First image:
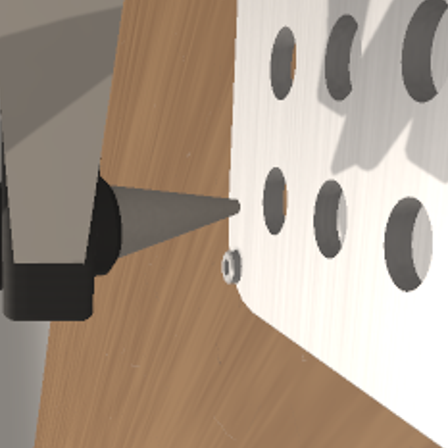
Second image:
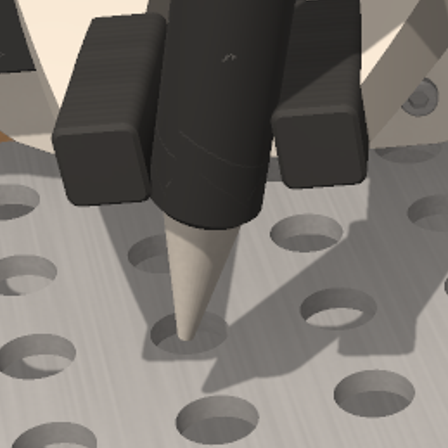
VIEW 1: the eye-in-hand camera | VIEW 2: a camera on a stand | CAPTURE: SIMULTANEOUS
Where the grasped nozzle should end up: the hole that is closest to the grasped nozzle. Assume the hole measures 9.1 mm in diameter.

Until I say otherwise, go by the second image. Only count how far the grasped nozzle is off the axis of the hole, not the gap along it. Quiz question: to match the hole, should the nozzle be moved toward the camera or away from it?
Toward it
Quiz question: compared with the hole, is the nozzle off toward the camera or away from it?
Away from it
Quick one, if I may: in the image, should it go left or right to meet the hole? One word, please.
right
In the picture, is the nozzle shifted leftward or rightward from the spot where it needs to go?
It's shifted leftward.
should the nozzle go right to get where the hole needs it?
yes
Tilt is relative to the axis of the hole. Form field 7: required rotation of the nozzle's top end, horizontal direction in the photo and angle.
Left, 12°
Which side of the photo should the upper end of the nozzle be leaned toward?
The left.
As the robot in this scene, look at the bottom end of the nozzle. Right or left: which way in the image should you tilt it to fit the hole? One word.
right
